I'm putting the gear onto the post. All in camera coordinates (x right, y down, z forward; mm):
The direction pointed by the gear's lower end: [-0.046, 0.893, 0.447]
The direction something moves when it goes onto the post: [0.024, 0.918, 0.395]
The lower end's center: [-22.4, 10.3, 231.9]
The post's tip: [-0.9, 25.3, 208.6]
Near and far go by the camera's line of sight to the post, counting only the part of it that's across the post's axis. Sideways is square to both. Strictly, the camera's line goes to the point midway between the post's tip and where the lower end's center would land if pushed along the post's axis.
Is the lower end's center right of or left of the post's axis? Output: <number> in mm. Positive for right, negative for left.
-19
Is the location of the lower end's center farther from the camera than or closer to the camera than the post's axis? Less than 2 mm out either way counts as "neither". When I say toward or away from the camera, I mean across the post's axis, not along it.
farther
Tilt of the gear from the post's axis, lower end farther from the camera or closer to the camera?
farther
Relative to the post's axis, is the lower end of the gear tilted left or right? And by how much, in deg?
left, 4°
